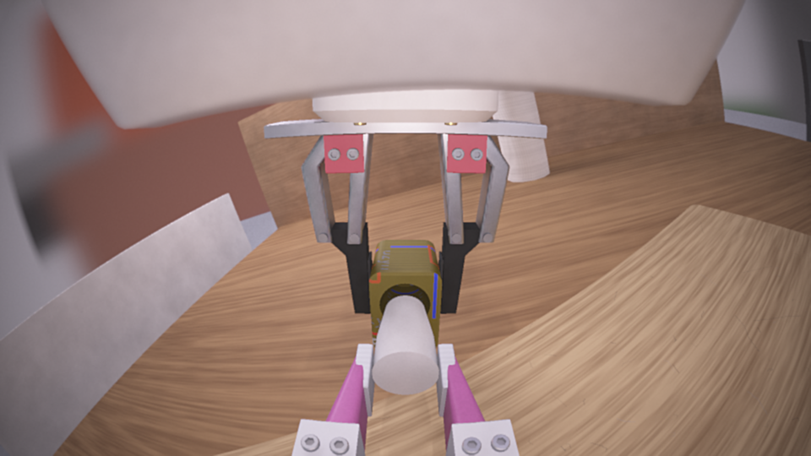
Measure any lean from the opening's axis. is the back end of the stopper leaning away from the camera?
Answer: yes

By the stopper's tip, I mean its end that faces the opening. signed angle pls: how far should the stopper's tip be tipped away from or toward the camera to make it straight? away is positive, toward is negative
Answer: +4°
